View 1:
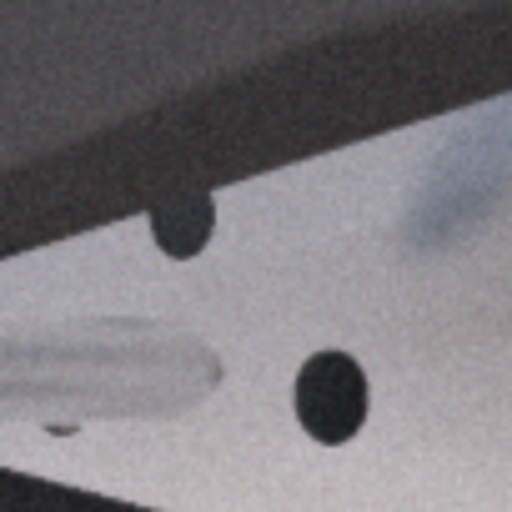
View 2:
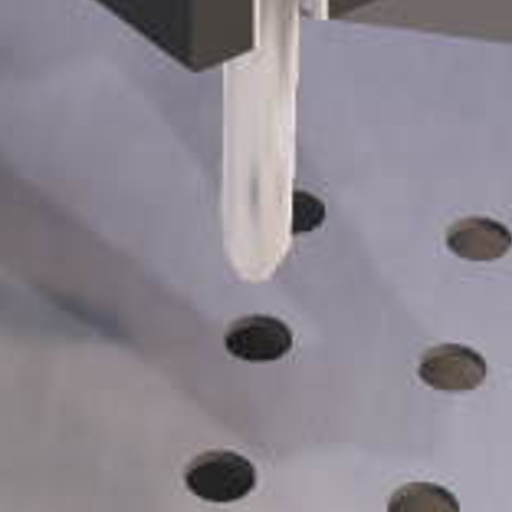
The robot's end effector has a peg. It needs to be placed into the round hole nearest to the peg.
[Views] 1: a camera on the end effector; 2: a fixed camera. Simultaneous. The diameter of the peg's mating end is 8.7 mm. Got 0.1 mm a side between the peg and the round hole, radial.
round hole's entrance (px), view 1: (330, 397)
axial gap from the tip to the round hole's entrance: 14.9 mm
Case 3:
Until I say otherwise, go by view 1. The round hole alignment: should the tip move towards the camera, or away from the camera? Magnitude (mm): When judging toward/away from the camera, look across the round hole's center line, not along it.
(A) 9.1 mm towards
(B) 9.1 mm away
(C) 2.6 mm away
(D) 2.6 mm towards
D
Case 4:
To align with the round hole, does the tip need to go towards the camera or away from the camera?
towards
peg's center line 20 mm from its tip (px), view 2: (258, 150)
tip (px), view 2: (254, 271)
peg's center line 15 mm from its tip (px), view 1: (88, 369)
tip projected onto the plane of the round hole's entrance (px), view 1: (307, 366)
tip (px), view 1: (207, 369)
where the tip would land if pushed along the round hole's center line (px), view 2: (251, 358)
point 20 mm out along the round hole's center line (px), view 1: (193, 404)
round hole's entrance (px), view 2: (257, 338)
